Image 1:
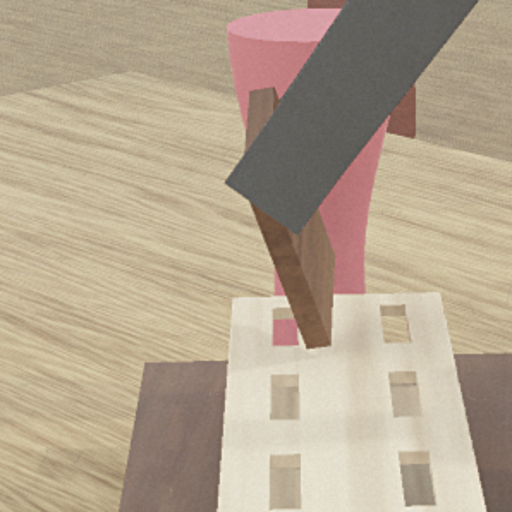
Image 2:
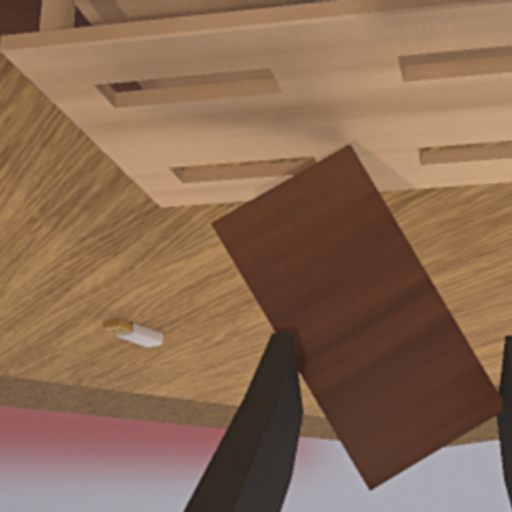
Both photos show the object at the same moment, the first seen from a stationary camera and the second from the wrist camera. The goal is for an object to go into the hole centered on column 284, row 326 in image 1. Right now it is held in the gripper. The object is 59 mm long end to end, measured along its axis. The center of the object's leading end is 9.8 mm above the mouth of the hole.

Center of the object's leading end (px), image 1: (321, 302)
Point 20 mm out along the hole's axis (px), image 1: (282, 251)
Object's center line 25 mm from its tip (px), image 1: (296, 234)
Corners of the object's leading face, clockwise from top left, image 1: (311, 259), (335, 255), (331, 346), (306, 350)
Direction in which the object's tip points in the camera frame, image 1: [0.27, 0.62, 0.73]
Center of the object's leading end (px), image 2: (282, 187)
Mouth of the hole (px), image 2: (245, 170)
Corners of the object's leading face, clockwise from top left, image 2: (210, 222), (350, 143), (351, 154), (217, 231)
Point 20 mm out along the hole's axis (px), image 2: (242, 258)
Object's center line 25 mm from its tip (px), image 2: (348, 297)
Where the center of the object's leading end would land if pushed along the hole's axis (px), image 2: (283, 142)
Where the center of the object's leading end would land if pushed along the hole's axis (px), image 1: (322, 339)

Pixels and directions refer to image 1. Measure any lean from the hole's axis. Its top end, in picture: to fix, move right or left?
right

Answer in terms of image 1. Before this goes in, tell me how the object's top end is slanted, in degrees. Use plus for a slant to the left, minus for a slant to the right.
+14°

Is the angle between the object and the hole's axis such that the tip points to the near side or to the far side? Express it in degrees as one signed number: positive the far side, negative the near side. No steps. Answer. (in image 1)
29

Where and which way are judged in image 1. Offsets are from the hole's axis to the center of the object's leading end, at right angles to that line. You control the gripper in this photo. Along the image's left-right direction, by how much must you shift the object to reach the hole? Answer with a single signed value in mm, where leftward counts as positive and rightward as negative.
+9.4 mm

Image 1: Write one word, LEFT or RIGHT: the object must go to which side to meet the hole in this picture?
LEFT

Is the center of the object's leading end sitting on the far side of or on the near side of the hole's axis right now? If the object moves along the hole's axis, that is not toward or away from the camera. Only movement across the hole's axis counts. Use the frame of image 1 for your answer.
Near side

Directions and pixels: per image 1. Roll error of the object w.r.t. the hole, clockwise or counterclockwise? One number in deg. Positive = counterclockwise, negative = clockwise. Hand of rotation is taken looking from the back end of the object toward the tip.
-7

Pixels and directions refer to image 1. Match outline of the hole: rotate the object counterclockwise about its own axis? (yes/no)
Yes

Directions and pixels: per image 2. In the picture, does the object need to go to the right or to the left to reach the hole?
It needs to go to the left.

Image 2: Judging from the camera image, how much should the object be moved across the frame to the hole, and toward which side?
7.4 mm toward the left

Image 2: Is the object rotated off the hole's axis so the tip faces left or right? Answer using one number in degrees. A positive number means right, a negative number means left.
-32

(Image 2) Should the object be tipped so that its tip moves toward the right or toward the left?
Its tip should move toward the right.
